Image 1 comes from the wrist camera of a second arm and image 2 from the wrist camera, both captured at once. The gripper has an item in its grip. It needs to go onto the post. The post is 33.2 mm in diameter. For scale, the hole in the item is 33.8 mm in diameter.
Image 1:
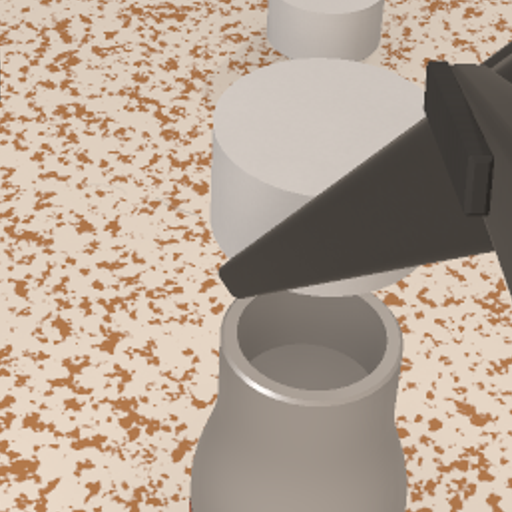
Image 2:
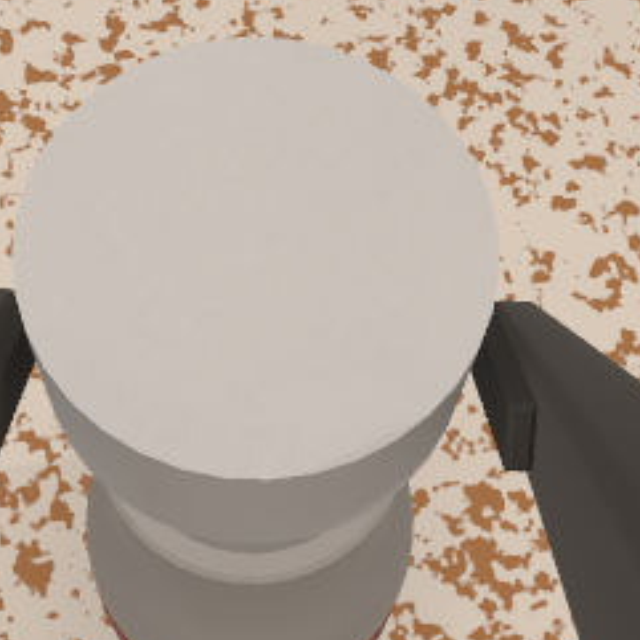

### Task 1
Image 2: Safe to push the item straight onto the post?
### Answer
Yes. It's lined up and straight, so guide it straight on.
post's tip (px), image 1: (311, 333)
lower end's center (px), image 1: (322, 219)
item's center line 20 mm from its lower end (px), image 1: (330, 124)
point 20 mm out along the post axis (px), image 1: (319, 250)
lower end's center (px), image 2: (254, 337)
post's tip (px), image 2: (252, 427)
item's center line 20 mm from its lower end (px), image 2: (256, 246)
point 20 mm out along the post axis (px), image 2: (254, 363)
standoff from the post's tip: 26.8 mm
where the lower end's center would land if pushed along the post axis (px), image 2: (252, 427)
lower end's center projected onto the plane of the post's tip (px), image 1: (312, 333)
